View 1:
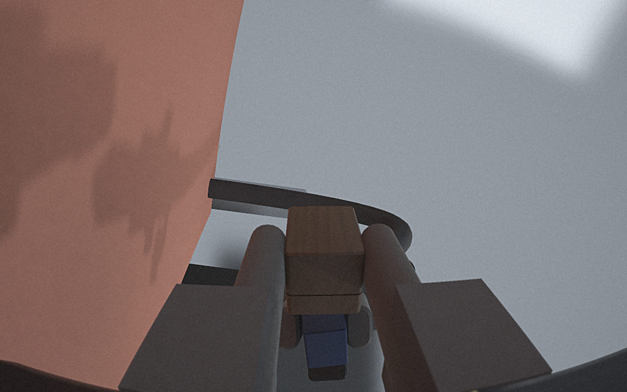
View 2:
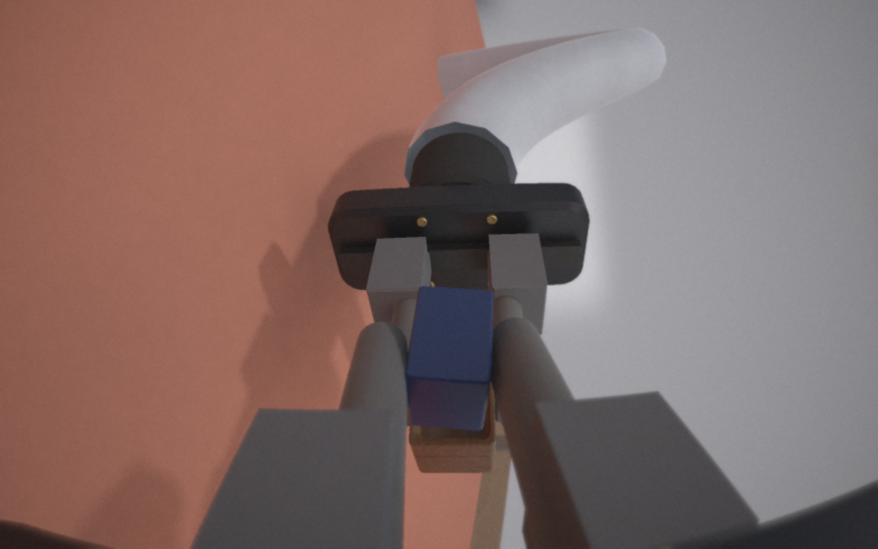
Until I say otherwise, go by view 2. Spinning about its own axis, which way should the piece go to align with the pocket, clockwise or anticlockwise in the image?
It should go anticlockwise.
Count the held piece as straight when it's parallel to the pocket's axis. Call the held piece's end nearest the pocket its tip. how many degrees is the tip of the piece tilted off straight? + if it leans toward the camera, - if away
+2°
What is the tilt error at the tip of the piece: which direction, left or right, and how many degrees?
Left, 5°
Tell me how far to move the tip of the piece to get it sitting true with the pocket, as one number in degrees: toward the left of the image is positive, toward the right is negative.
-5°
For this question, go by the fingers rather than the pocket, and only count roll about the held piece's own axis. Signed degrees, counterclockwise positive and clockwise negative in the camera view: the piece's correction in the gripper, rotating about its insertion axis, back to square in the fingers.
8°
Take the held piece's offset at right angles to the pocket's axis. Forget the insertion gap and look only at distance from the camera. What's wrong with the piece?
Too close to the camera.
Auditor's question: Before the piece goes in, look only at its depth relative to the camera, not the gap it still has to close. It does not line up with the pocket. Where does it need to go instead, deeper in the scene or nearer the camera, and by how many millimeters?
Deeper in the scene, 9.4 mm
